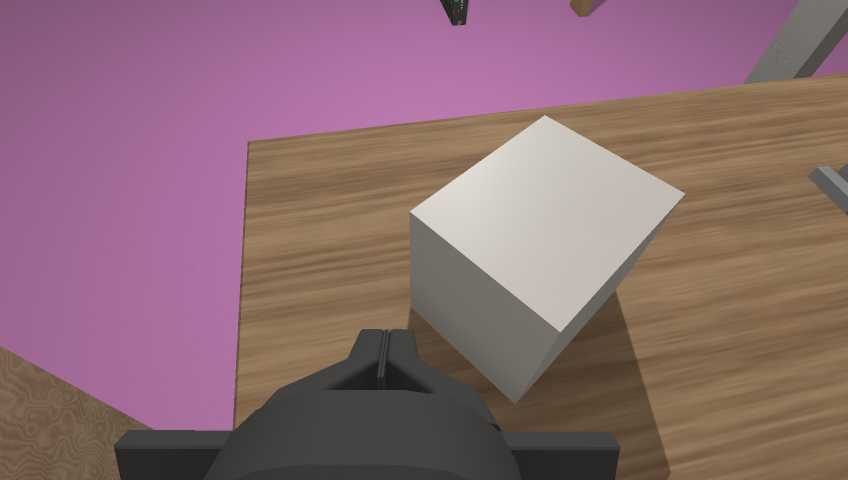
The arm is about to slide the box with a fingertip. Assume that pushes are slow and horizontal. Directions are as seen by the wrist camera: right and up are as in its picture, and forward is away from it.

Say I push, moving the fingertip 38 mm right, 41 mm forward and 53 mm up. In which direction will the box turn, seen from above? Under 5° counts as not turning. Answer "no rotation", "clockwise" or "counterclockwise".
clockwise
